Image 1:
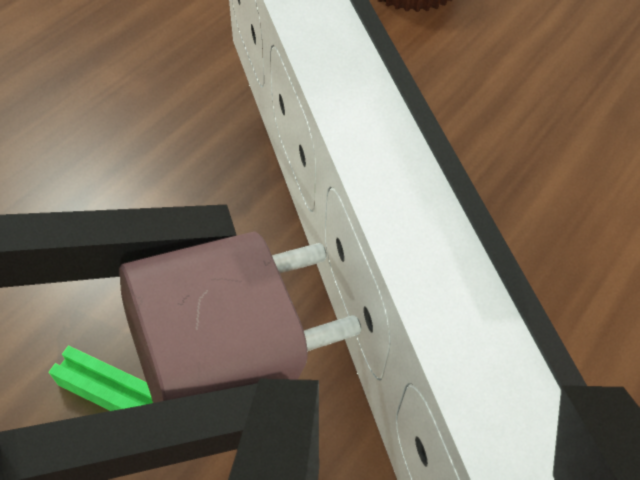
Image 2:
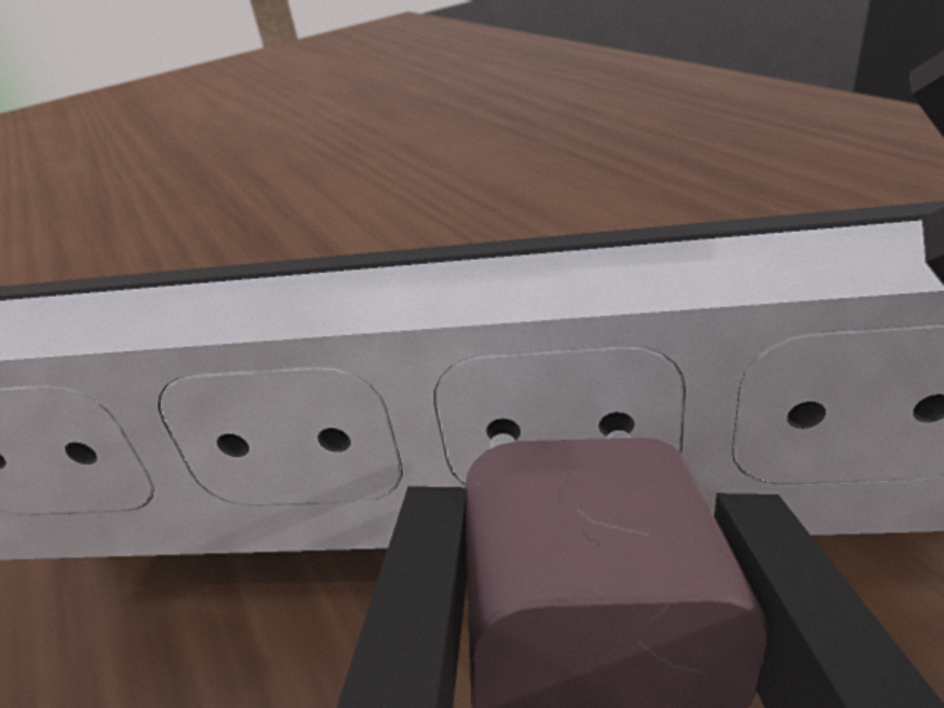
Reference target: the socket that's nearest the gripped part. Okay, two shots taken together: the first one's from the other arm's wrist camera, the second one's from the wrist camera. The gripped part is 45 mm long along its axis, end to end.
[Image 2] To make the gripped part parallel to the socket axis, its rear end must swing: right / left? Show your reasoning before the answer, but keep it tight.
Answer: Tip at (559, 441)
30 mm back along its center line: (592, 575)
If it were straight, that would be at (567, 601)
The difference has a component of 26.1 px right
At about 7.88 px/mm, that's 26.1 / 7.88 = 3.3 mm
Its rear end leans asin(3.3 / 30) = 6° that way, so its tip points left
Answer: Left

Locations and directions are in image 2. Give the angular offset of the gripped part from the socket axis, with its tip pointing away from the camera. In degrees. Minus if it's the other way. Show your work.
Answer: Tip at (559, 441)
30 mm back along its center line: (592, 575)
If it were straight, that would be at (567, 601)
The difference has a component of 22.0 px toward the camera
At about 4.72 px/mm, that's 22.0 / 4.72 = 4.7 mm
Its rear end leans asin(4.7 / 30) = 9° that way, so its tip points away from the camera
Answer: 9

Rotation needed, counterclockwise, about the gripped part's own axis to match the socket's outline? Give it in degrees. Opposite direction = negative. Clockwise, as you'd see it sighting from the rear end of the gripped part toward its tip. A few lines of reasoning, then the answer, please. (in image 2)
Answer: Across its tip, its midline runs from (489, 443) to (629, 439)
Matched to the socket, that would run from (490, 450) to (630, 432)
So it's rolled about 6° clockwise
Answer: 6

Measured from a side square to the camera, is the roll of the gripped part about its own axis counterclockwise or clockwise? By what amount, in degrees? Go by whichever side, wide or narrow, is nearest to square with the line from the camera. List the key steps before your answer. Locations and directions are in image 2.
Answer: Across its tip, its midline runs from (489, 443) to (629, 439)
Square to the camera, that would run from (491, 457) to (629, 425)
So it's rolled about 14° clockwise
Answer: Clockwise, 14°
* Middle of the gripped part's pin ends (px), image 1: (340, 287)
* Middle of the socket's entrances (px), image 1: (353, 283)
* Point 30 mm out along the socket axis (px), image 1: (222, 318)
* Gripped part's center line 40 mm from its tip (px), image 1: (164, 339)
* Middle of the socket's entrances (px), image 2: (559, 428)
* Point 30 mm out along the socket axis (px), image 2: (566, 580)
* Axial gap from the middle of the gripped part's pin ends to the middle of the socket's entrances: 3.3 mm
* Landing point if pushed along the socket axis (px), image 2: (559, 428)
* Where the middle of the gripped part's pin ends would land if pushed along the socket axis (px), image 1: (353, 283)
